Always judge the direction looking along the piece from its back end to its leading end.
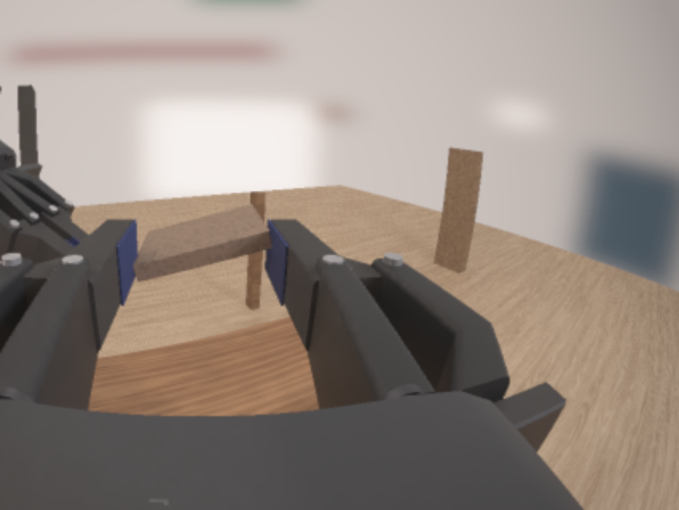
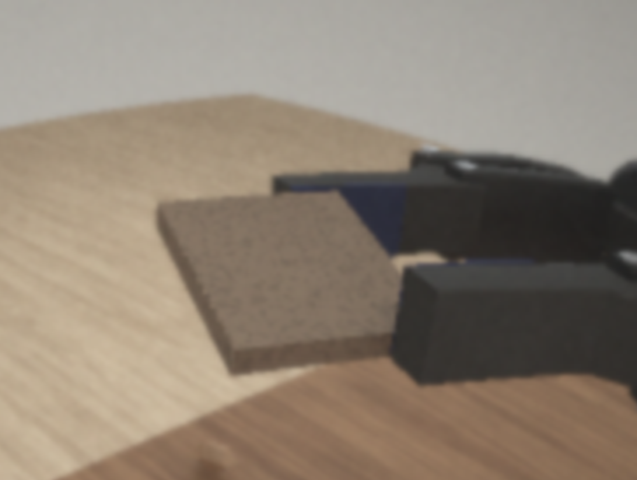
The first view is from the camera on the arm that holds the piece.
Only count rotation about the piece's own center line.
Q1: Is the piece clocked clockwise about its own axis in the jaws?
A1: No

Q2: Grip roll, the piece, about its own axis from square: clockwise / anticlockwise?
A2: Anticlockwise
